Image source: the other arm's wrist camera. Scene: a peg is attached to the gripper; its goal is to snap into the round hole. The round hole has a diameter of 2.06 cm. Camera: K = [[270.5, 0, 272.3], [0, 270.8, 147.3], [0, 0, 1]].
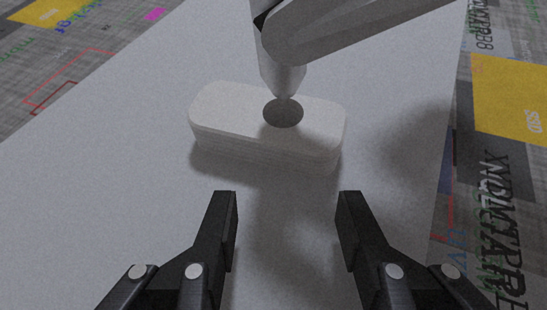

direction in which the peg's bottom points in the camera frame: [0.07, 0.54, 0.84]
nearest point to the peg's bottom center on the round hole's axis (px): (283, 94)
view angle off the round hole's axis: 42.5°
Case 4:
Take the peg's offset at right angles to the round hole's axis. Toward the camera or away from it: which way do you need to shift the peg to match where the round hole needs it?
Toward
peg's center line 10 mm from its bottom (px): (283, 73)
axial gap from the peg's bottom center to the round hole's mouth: 12.1 mm
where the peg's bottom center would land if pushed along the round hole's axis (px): (283, 108)
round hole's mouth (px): (283, 112)
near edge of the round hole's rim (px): (282, 128)
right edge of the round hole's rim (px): (303, 112)
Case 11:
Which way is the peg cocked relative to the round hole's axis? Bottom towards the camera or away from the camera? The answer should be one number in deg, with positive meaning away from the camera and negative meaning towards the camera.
2.5
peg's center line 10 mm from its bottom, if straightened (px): (284, 72)
